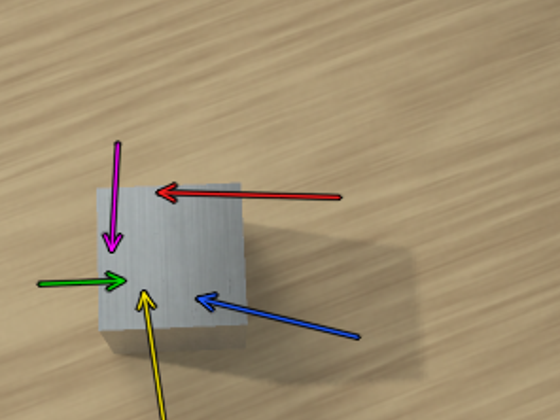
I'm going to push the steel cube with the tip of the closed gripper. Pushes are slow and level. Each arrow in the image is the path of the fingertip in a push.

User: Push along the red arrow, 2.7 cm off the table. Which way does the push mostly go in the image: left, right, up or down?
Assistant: left

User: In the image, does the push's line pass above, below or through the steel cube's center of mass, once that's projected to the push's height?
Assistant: Above it

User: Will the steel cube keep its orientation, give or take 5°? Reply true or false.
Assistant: false
